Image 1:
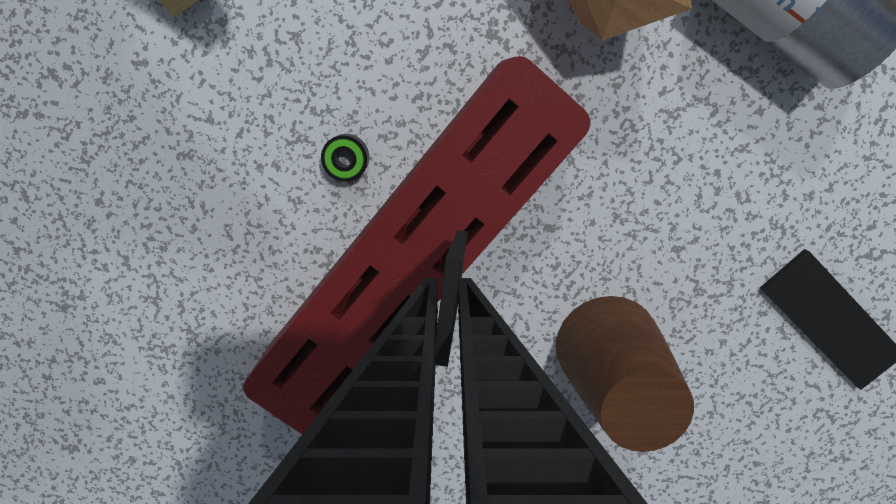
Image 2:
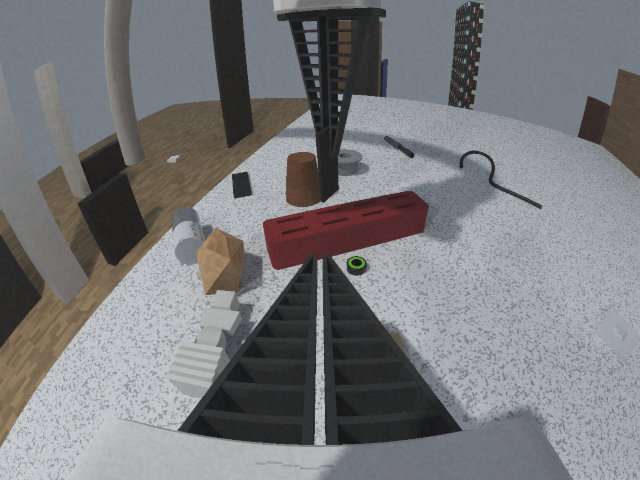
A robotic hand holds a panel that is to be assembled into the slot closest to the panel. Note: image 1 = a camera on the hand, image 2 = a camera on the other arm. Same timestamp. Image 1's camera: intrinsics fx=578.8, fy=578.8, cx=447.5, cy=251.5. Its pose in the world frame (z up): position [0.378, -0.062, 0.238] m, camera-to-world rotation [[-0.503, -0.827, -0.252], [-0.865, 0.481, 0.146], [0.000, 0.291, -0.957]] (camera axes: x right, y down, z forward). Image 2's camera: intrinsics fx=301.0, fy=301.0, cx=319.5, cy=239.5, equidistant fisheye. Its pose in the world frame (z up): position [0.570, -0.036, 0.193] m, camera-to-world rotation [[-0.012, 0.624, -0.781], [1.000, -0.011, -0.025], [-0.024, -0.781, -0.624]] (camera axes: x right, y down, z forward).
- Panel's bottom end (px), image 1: [458, 265]
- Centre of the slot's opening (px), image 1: [458, 246]
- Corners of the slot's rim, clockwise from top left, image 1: [475, 216], [484, 224], [440, 274], [431, 267]
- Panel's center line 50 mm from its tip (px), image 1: [451, 294]
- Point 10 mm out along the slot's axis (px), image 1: [458, 254]
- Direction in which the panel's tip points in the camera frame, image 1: [0.05, -0.12, 0.99]
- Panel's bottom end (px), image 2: [330, 195]
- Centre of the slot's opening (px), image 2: [329, 211]
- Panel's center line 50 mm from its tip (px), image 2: [327, 150]
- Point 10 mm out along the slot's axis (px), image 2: [328, 202]
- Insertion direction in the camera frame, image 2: [0.02, 0.78, 0.62]
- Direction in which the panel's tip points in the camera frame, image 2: [0.07, 0.66, 0.75]
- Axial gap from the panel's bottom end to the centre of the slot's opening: 16.8 mm
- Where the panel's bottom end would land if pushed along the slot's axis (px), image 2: [330, 210]
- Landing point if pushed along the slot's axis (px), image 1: [457, 251]

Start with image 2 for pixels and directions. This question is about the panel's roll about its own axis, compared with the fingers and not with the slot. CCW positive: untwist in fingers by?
+7.0°

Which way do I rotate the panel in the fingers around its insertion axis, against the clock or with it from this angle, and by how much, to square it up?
Against the clock, 7.0°

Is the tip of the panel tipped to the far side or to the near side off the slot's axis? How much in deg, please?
Far side, 10.1 degrees

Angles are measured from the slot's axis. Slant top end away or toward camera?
away

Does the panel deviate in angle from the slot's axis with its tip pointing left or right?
Right

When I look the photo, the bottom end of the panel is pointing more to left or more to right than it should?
right

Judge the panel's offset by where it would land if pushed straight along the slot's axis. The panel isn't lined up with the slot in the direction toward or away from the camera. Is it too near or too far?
Too far

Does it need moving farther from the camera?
No.

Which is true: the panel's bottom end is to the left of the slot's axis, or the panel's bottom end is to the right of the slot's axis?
Right

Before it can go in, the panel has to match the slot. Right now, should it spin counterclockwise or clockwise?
clockwise

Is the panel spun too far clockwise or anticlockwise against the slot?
anticlockwise

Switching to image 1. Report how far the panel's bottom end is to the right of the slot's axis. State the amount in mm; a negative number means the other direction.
-0.3

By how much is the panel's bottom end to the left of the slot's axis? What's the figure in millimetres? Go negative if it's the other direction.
0.3
